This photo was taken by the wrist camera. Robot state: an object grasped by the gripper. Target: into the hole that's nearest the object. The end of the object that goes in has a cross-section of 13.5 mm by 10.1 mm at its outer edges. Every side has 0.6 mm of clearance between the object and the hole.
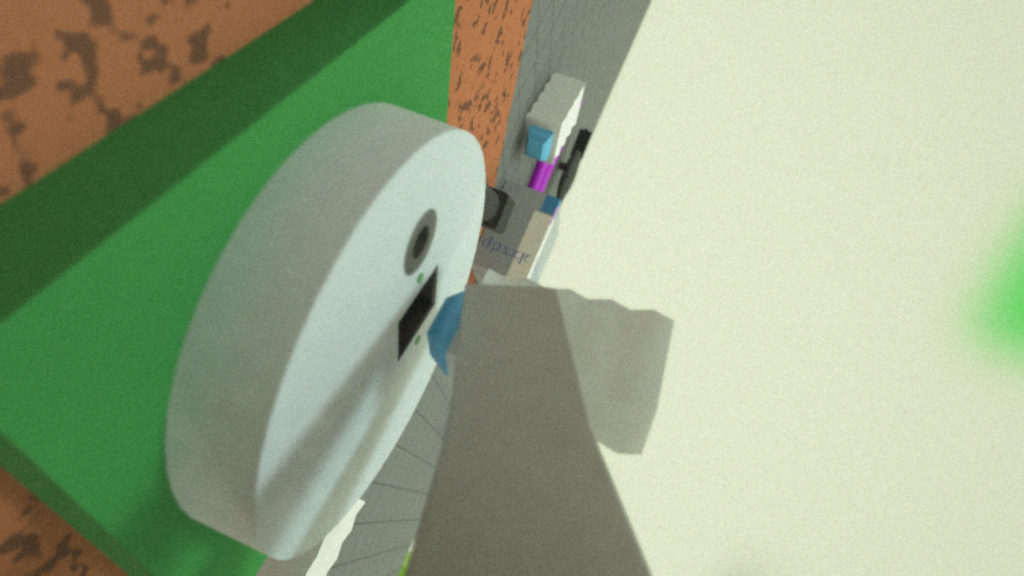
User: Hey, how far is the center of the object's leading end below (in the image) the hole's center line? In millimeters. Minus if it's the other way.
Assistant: 0.9

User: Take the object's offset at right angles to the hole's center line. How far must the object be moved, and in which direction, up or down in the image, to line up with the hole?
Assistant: 0.9 mm up

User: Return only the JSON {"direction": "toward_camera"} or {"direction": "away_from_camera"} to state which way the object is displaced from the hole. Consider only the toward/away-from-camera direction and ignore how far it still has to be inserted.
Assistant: {"direction": "away_from_camera"}

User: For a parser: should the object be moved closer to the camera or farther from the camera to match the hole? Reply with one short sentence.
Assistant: It should be moved closer to the camera.

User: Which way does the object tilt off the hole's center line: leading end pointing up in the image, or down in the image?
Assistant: Down

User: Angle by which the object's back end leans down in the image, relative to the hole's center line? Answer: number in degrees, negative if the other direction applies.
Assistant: -7

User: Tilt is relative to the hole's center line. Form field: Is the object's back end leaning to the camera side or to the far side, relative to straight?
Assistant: The back end leans 5° to the camera side.

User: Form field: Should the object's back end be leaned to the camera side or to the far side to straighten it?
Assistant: The back end should be leaned 5° to the far side.

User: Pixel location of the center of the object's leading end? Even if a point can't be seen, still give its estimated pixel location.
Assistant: [437, 326]

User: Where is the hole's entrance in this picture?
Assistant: [418, 312]

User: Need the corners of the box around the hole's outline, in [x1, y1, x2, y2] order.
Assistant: [399, 267, 436, 358]

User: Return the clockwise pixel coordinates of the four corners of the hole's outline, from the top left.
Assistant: [436, 267], [434, 304], [399, 358], [399, 322]

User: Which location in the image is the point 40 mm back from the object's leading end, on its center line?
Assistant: [646, 383]

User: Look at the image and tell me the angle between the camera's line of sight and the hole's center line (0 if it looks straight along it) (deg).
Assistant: 75°

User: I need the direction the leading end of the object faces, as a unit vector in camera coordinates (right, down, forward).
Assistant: [-0.95, -0.24, 0.21]

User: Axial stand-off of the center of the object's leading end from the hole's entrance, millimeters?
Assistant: 4.2 mm

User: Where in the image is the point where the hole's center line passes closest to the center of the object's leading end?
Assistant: [438, 320]

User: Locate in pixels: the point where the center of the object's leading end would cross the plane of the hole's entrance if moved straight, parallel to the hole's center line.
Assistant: [418, 317]

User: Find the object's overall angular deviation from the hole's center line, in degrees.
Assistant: 8°
